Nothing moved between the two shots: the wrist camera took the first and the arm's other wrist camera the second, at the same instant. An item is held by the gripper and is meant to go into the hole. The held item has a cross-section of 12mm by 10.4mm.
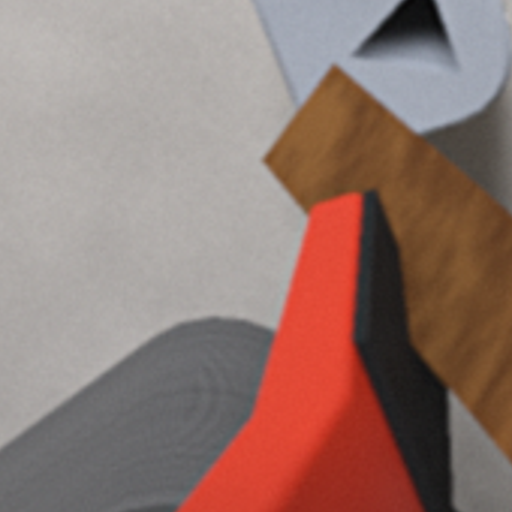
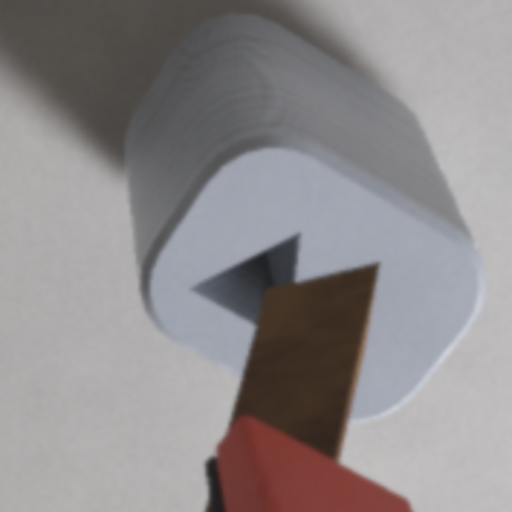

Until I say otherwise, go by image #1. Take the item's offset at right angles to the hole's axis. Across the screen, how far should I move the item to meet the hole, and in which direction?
9 mm to the right
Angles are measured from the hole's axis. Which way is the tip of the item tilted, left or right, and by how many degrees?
Left, 23 degrees
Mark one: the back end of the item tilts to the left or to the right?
right
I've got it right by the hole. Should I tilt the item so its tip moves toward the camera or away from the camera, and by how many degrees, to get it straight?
Tip toward the camera, 5°
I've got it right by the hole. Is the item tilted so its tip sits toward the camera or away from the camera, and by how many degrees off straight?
Tip away from the camera, 5°
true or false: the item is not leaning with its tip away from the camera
false
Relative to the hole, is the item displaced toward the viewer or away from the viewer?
Away from the viewer
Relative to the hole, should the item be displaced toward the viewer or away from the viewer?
Toward the viewer
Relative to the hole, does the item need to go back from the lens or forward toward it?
Forward toward the lens, 4 mm.
